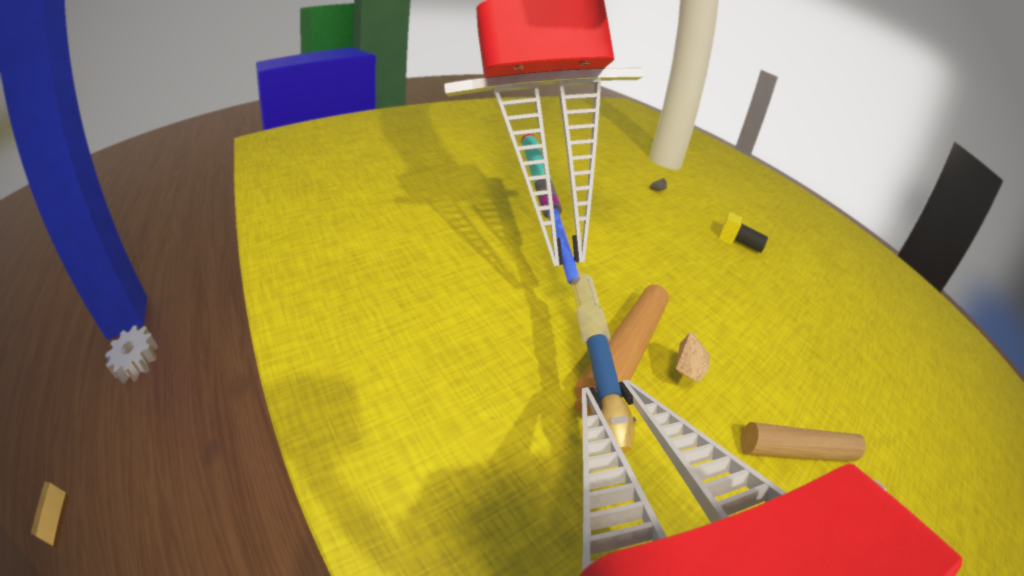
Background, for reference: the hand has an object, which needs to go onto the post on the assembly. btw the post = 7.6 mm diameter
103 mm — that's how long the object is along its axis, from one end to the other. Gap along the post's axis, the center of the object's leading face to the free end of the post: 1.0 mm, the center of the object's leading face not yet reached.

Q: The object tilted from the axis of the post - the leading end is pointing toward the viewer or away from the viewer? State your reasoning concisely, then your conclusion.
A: If it were straight, the object would be seen about 51° from end-on
It's seen about 43° from end-on
Its tail end leans 51 - 43 = 8° toward the viewer, so its leading end points away from the viewer
Answer: Away
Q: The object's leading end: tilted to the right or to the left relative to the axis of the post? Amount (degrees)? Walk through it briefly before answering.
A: Leading end at [581, 282]
50 mm back along its center line: [599, 350]
If it were straight, that would be at [604, 357]
The difference has a component of 3.5 px to the left
At about 2.05 px/mm, that's 3.5 / 2.05 = 1.7 mm
Its tail end leans asin(1.7 / 50) = 2° that way, so its leading end points to the right
Answer: 2 deg right
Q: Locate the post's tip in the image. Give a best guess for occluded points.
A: [574, 281]
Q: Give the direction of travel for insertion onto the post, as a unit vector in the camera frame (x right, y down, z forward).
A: [-0.12, -0.75, 0.65]
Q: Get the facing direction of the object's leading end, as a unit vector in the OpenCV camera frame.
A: [-0.04, -0.67, 0.74]
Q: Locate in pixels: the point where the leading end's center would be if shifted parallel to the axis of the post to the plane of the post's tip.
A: [581, 280]
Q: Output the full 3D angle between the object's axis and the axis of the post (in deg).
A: 8
